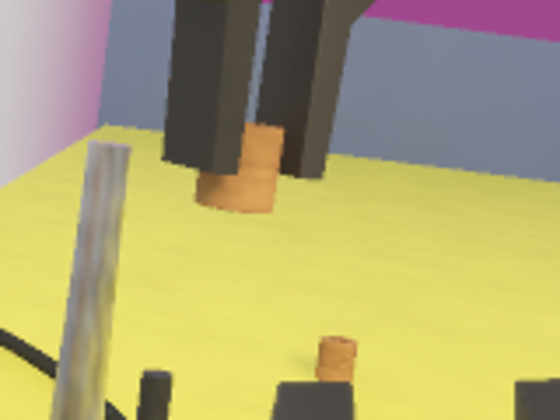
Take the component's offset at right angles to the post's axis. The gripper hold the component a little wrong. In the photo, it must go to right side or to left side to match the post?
Left side

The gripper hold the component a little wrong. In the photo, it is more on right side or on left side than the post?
Right side

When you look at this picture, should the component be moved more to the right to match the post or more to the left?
left
